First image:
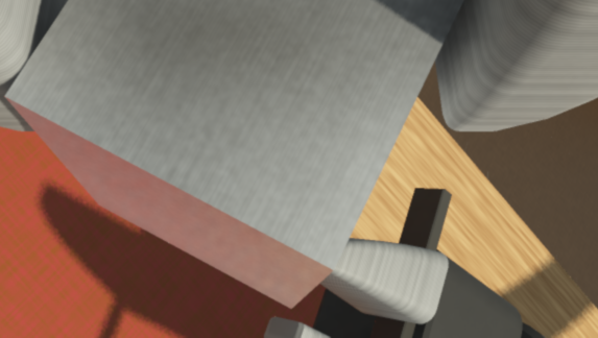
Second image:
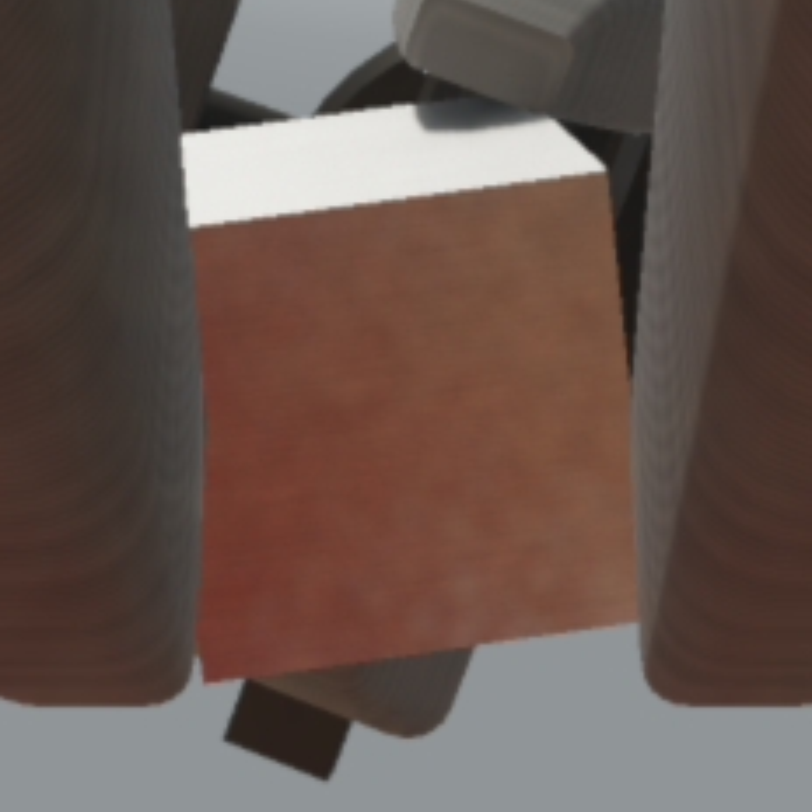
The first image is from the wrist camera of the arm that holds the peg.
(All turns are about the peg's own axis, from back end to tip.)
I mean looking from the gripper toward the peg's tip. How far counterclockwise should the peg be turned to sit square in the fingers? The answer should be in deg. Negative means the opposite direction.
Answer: 28
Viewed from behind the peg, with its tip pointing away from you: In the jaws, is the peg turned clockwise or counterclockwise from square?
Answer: Clockwise
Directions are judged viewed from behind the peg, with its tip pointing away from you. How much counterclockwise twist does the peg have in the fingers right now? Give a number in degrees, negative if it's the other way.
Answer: -28
